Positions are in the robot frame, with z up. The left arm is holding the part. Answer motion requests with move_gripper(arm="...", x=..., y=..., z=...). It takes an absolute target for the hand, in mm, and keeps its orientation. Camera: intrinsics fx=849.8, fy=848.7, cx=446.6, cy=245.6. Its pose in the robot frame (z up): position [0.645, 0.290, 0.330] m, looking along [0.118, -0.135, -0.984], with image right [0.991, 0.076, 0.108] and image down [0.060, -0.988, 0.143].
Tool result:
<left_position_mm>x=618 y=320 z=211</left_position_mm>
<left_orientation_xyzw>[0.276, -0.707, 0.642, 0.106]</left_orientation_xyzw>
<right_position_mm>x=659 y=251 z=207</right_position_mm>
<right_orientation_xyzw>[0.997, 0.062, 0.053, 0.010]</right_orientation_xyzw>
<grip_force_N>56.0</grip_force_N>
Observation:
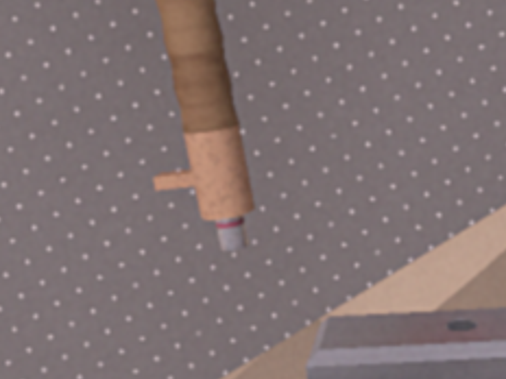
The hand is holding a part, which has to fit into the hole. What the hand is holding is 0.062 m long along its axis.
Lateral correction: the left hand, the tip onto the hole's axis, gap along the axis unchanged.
move_gripper(arm="left", x=650, y=323, z=220)
